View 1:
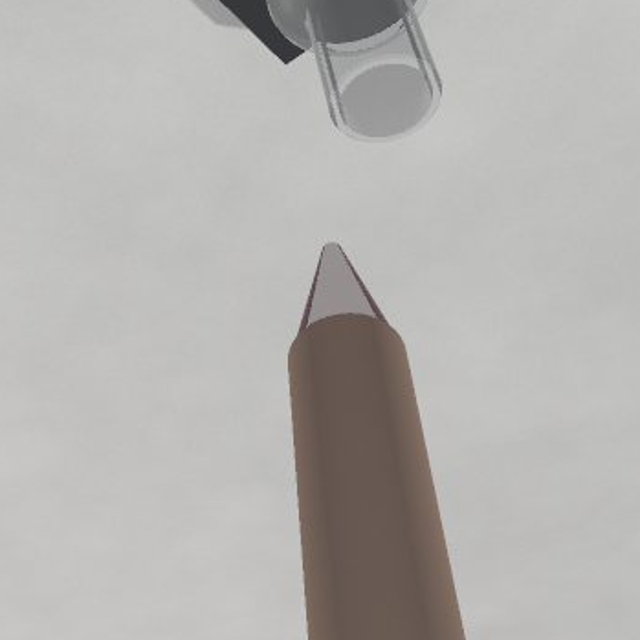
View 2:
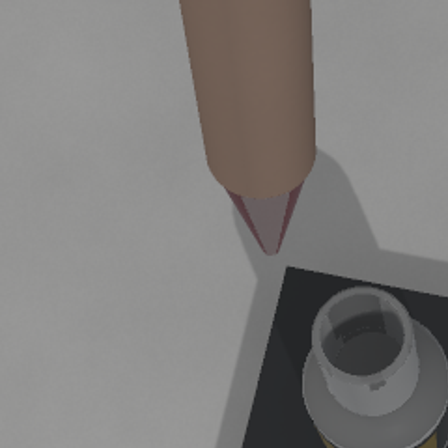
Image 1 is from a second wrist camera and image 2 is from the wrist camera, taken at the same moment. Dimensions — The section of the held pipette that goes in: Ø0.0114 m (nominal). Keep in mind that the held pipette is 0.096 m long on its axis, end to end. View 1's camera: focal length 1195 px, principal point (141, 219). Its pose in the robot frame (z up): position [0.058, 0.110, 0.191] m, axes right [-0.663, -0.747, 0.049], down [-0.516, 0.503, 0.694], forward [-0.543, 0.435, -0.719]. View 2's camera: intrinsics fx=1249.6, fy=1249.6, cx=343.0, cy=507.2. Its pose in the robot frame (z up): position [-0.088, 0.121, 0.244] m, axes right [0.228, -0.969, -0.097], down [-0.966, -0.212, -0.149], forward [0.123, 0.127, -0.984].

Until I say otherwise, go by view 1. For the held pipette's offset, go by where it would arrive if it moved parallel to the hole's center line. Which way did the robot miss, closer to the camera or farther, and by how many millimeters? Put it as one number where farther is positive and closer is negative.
+1.6 mm
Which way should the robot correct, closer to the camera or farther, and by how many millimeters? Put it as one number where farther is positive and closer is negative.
-1.6 mm
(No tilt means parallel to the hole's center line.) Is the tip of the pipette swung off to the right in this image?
Yes.
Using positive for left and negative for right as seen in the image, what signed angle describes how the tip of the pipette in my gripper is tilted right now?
-2.2°
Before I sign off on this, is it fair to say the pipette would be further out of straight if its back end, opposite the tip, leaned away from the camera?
No
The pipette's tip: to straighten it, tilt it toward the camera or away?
Toward, by 12.2°.
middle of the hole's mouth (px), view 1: (385, 101)
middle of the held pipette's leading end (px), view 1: (331, 249)
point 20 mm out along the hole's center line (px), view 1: (418, 205)
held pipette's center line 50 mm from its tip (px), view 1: (377, 578)
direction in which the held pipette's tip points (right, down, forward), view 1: [0.05, -0.55, 0.84]
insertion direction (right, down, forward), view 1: [-0.05, -0.69, 0.72]
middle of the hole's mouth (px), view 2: (362, 334)
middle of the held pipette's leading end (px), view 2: (270, 247)
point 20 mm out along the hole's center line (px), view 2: (349, 290)
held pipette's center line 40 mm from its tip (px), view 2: (249, 34)
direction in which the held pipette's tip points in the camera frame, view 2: [0.00, 0.34, 0.94]
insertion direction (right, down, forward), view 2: [0.10, 0.15, 0.98]
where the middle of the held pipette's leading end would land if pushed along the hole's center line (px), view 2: (293, 300)
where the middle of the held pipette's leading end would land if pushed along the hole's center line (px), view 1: (305, 133)
